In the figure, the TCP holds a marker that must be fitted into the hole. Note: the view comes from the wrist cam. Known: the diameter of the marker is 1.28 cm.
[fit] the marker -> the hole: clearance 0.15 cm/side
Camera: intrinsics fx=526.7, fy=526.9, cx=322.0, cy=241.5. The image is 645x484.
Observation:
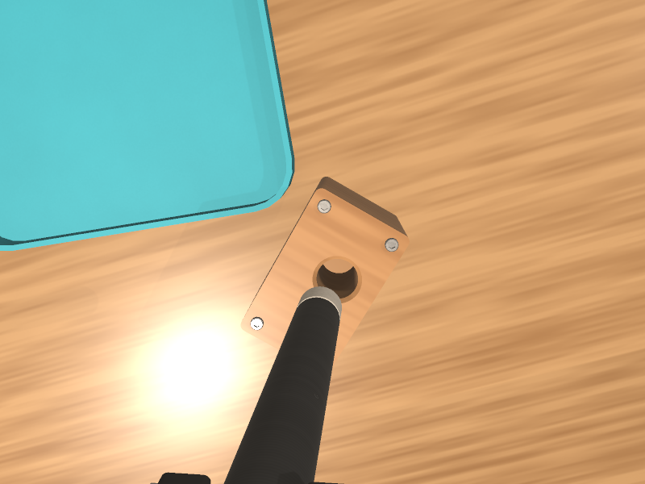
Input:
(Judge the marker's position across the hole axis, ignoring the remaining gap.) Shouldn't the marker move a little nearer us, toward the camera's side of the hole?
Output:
No

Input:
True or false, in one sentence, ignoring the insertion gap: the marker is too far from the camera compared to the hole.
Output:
False, it is not too far from the camera.

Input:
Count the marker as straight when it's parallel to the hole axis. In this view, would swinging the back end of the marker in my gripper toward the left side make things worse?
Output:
Yes

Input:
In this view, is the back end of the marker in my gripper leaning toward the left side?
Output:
Yes

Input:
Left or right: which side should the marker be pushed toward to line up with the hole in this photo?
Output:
right

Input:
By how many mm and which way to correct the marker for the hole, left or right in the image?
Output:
4.6 mm right
